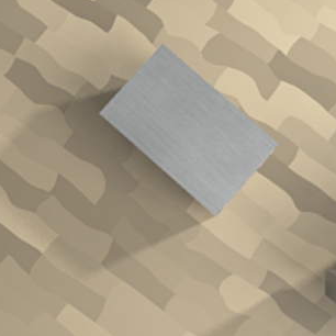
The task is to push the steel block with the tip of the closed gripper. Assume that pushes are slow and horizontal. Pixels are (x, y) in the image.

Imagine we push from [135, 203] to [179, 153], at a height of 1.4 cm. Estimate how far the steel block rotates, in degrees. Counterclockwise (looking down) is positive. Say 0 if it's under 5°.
0
